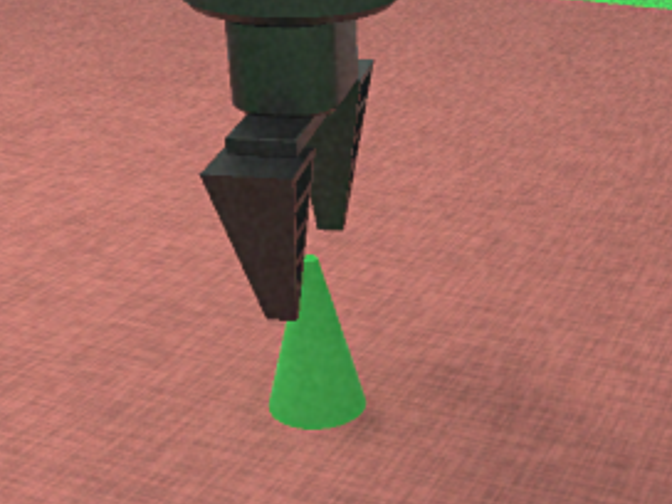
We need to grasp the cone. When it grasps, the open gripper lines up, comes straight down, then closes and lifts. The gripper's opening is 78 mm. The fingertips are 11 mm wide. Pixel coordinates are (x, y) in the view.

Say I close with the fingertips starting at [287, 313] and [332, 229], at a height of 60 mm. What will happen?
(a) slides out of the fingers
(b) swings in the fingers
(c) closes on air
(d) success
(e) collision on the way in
d
